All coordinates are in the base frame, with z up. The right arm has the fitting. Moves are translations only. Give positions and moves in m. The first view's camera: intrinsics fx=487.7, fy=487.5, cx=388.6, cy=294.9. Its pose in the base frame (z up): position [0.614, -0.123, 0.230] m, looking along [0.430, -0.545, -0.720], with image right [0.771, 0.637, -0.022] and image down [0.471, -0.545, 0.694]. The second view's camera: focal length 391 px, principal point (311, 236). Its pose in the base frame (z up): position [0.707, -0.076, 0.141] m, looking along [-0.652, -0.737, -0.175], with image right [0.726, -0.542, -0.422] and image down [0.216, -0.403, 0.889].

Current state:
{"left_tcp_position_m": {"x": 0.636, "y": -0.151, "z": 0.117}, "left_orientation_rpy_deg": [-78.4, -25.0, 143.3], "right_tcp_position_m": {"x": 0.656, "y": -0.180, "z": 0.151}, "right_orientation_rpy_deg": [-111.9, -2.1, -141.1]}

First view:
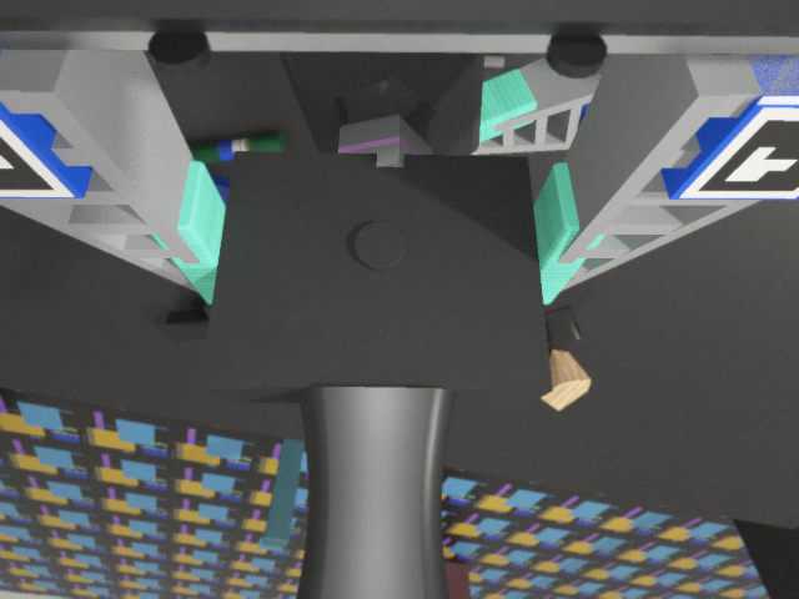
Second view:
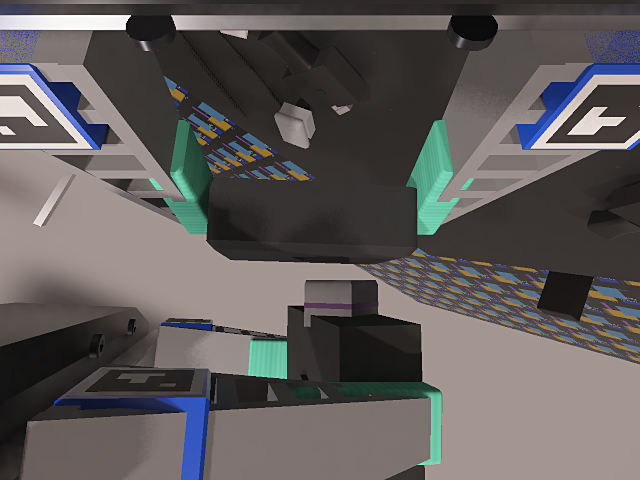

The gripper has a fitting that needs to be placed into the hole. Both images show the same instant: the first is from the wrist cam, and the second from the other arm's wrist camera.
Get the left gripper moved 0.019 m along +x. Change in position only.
{"x": 0.019, "y": 0.000, "z": 0.000}
